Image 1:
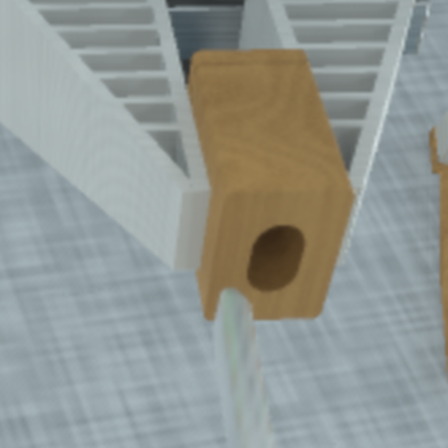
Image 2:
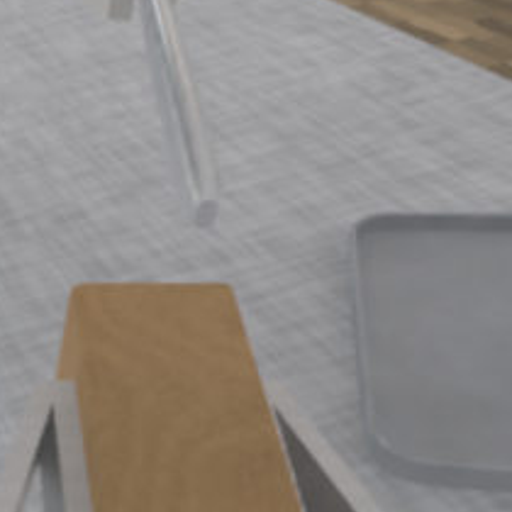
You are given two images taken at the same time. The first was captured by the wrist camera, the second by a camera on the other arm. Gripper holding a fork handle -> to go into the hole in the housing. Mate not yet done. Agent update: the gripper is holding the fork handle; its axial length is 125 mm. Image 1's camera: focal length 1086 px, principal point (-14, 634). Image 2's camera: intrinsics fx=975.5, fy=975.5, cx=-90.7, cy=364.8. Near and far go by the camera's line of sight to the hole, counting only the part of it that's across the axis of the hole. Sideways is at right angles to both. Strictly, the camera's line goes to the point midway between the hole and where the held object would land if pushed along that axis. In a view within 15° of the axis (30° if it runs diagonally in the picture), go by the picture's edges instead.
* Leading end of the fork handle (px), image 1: (228, 302)
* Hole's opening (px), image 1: (275, 259)
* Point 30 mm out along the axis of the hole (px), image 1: (310, 392)
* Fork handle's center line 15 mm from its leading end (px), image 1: (239, 374)
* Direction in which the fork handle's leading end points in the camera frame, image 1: [0.03, -0.82, 0.57]
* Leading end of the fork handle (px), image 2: (205, 214)
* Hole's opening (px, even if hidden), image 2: (136, 349)
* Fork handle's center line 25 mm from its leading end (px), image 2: (179, 107)
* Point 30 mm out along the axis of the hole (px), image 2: (105, 199)
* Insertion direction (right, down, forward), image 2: [0.00, 0.75, -0.66]
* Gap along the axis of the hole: 19 mm
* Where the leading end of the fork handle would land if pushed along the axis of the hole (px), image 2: (235, 313)
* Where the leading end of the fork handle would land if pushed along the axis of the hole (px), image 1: (211, 223)
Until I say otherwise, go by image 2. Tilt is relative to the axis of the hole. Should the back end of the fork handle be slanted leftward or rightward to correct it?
It should be slanted leftward.
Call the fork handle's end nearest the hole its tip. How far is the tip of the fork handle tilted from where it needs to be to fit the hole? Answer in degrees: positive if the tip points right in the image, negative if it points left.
-2°
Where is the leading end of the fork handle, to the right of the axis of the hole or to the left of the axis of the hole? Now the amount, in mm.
Right, 13 mm
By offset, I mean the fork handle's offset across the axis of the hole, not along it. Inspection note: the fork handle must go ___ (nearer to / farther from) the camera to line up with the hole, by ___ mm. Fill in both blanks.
Farther from, 2 mm
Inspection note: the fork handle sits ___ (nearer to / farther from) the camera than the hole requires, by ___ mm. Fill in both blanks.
Nearer to, 2 mm
